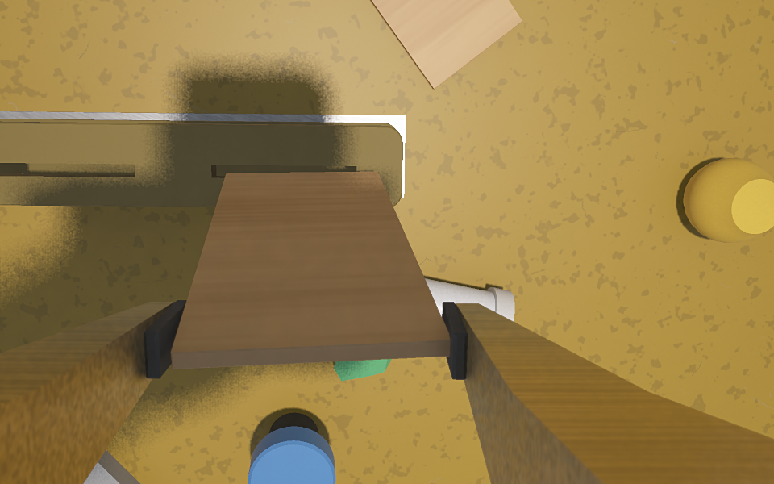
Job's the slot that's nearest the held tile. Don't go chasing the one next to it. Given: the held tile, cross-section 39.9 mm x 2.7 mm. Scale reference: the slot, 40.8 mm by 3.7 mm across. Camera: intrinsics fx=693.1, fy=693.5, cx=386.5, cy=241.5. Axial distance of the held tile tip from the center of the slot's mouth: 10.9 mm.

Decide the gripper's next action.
Swing the held tile's back end 6° left and 10° up in the image, pivoting on its leading end. Shift the held tile 6 mm left. Then push it straight in.
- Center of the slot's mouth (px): (284, 172)
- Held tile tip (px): (303, 177)
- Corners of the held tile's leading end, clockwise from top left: (226, 172), (377, 171), (377, 181), (226, 183)
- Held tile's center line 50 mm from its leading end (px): (307, 246)
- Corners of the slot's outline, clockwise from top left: (211, 164), (356, 166), (356, 179), (211, 177)
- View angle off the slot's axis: 9°
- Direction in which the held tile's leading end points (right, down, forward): [-0.13, -0.36, 0.92]
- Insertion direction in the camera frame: [-0.02, -0.19, 0.98]
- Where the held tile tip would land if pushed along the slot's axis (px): (307, 173)
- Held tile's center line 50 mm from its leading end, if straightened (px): (277, 202)
